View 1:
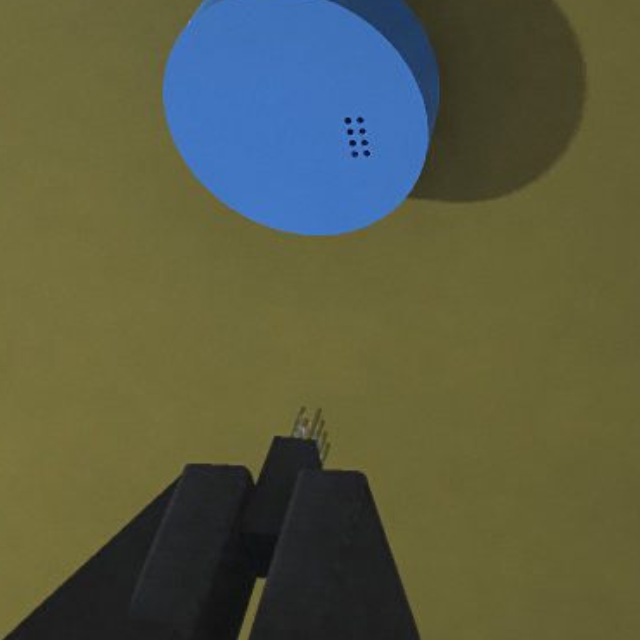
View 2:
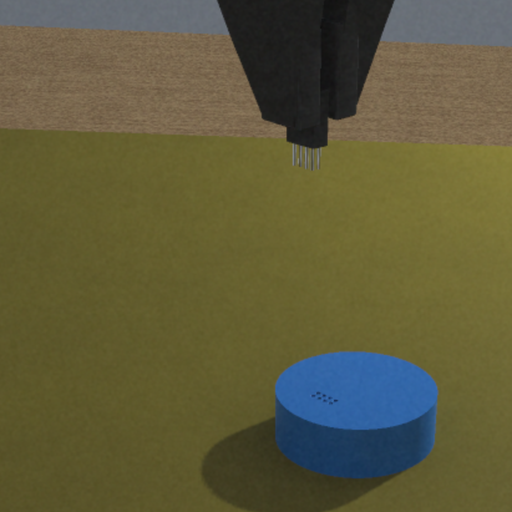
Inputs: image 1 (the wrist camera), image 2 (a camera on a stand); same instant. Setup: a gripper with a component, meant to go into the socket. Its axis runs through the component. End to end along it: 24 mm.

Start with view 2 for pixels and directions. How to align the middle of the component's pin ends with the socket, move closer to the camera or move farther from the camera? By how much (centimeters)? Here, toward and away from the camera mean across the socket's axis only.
0.58 cm farther
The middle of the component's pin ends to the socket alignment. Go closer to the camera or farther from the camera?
farther
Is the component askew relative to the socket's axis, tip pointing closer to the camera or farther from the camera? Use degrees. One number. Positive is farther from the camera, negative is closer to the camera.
-4
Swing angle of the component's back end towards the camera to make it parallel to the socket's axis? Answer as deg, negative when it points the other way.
4
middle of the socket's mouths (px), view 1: (357, 137)
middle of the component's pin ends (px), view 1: (315, 426)
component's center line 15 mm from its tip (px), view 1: (287, 505)
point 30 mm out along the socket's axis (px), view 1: (327, 220)
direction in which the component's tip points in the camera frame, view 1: [0.17, -0.72, 0.67]
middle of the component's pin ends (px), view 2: (306, 166)
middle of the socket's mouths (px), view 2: (324, 398)
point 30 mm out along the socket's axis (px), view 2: (326, 317)
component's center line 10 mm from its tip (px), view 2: (307, 134)
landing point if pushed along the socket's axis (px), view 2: (303, 406)
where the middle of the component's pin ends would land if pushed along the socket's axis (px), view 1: (400, 142)
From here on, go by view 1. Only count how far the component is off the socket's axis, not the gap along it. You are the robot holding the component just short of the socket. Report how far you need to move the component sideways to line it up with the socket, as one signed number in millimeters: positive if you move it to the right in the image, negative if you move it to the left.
-8.6 mm
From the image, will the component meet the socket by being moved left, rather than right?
Yes
